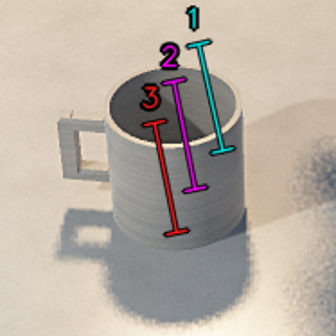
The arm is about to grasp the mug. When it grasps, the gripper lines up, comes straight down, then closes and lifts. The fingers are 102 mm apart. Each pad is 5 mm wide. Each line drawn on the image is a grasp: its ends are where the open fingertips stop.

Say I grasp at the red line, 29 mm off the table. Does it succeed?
Yes
